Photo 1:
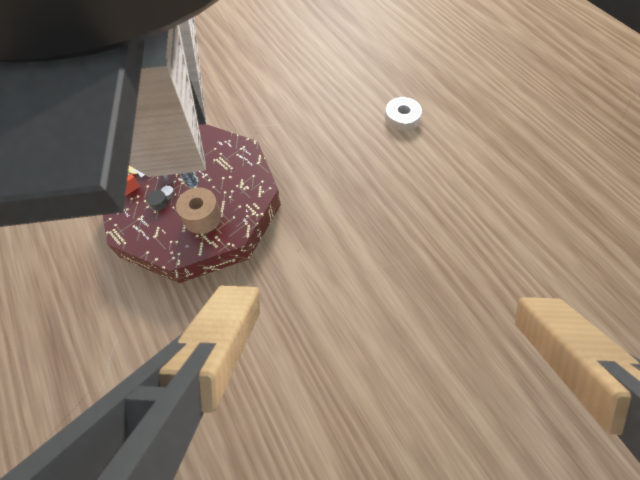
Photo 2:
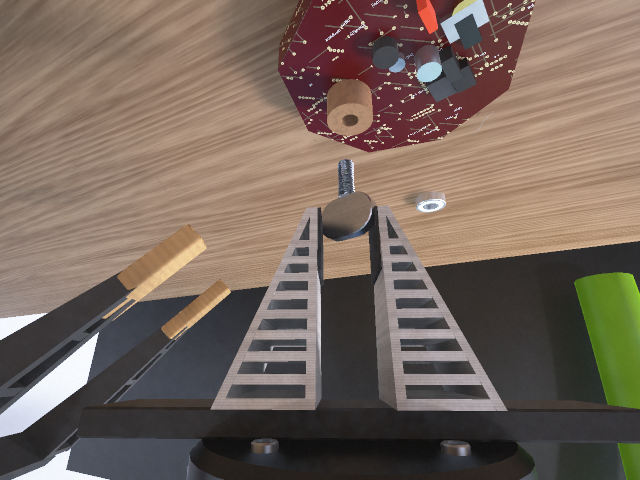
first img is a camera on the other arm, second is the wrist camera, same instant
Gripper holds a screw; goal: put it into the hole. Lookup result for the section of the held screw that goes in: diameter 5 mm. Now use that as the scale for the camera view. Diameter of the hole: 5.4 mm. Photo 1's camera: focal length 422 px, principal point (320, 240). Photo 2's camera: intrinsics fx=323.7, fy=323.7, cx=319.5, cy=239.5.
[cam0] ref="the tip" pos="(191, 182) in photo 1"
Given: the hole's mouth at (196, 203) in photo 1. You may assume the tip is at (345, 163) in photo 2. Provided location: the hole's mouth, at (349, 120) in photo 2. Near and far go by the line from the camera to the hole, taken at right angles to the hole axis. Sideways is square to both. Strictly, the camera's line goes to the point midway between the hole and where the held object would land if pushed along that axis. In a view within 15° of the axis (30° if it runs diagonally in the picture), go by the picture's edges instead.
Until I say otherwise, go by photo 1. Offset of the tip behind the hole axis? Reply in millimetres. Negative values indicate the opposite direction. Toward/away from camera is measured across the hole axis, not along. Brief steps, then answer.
Photo 1: tip at (191, 182), hole at (196, 203)
Photo 2: tip at (345, 163), hole at (349, 120)
Let g be the gap along the axis, d the offset away from photo 1's camera, and s the offset to the right in photo 1
s ≈ 1.8 mm
In photo 1 it looks 7.0 mm out along the axis: 0.62 g + 0.79 d - 0.01 s = 7.0
In photo 2 it looks 12.5 mm out along the axis: 0.75 g - 0.19 d + 0.63 s = 12.5
Solving: g = 14.5 mm, d = -2.5 mm
Answer: -2.5

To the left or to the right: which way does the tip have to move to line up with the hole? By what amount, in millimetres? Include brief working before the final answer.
Tip at (191, 182), hole at (196, 203)
Gap along the axis ≈ 14.5 mm
Pushed straight in, it lands at (202, 206)
Its miss has a component of 4.9 px to the right
Scale that way ≈ 2.74 px/mm
Offset = 4.9 / 2.74 = 1.8 mm
Answer: left, 1.8 mm

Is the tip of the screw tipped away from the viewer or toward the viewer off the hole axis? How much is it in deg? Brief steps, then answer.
If it were straight, the screw would be seen about 41° from end-on
It's seen about 40° from end-on
Its back end leans 41 - 40 = 1° toward the viewer, so its tip points away from the viewer
Answer: away, 1°
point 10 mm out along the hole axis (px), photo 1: (188, 187)
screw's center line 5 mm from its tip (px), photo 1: (187, 173)
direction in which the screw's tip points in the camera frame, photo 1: [0.02, 0.49, 0.87]
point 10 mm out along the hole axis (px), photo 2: (351, 146)
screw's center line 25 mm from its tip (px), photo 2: (347, 236)
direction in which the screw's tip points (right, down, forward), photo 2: [0.01, -0.93, 0.36]
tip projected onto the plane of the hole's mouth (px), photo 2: (344, 126)

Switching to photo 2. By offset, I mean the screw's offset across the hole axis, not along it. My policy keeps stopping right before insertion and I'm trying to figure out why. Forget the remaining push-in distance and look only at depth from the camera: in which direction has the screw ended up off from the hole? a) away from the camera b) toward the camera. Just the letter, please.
a
